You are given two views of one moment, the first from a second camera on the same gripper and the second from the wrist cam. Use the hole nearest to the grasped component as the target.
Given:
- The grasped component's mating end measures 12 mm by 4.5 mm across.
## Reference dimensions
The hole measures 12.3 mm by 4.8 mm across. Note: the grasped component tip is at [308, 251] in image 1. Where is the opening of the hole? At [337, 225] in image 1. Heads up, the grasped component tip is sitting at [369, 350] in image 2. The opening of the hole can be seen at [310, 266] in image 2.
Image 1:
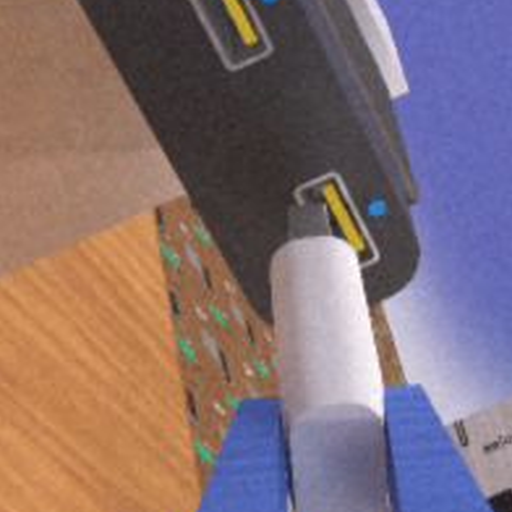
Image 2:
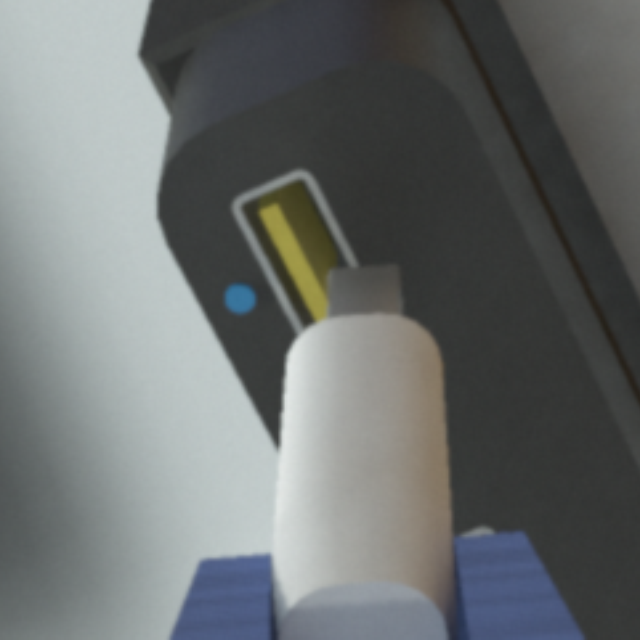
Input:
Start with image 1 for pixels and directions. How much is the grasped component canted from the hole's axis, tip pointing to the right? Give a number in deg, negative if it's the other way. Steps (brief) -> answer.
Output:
Tip at [308, 251]
30 mm back along its center line: [330, 408]
If it were straight, that would be at [325, 407]
The difference has a component of 5.4 px to the right
At about 10.86 px/mm, that's 5.4 / 10.86 = 0.5 mm
Its back end leans asin(0.5 / 30) = 1° that way, so its tip points to the left
Answer: -1
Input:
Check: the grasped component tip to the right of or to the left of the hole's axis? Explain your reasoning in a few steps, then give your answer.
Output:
Tip at [308, 251], hole at [337, 225]
Gap along the axis ≈ 9.4 mm
Pushed straight in, it lands at [305, 213]
Its miss has a component of 30.3 px to the left
Scale that way ≈ 8.35 px/mm
Offset = 30.3 / 8.35 = 3.6 mm
Answer: left
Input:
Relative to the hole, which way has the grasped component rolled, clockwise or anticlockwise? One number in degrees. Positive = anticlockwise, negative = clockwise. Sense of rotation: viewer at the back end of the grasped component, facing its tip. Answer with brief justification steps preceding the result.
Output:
Across its tip, its midline runs from [289, 253] to [328, 249]
Matched to the hole, that would run from [291, 259] to [326, 242]
So it's rolled about 21° clockwise
Answer: -21
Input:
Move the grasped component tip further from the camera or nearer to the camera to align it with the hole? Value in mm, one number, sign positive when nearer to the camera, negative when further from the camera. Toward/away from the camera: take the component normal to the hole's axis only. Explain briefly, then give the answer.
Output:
Image 1: tip at [308, 251], hole at [337, 225]
Image 2: tip at [369, 350], hole at [310, 266]
Let g be the gap along the axis, d the offset away from image 1's camera, and s the offset to the right in image 1
s ≈ -3.6 mm
In image 1 it looks 2.4 mm out along the axis: 0.46 g + 0.89 d + 0.02 s = 2.4
In image 2 it looks 5.3 mm out along the axis: 0.41 g - 0.9 d + 0.12 s = 5.3
Solving: g = 9.4 mm, d = -2.1 mm
Answer: -2.1
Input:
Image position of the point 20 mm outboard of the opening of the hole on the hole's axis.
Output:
[350, 312]
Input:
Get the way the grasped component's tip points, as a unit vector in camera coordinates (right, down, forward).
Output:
[-0.12, -0.34, 0.93]
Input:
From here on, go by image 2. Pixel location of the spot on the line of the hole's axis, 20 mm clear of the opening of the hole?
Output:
[307, 405]
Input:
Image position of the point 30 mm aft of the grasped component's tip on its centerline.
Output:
[368, 606]
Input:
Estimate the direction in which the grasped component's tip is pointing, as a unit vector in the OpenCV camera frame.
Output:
[-0.04, -0.28, 0.96]
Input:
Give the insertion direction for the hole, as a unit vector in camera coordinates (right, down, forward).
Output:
[-0.05, -0.28, 0.96]
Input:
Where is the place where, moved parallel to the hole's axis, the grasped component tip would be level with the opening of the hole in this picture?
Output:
[367, 288]
